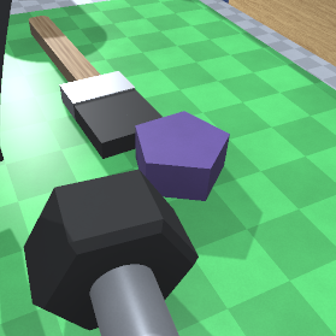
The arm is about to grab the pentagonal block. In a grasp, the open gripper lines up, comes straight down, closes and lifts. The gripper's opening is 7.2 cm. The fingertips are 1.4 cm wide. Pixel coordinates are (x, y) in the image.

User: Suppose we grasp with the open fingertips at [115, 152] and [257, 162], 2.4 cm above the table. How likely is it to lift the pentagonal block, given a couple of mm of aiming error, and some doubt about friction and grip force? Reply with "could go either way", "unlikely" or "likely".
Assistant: could go either way
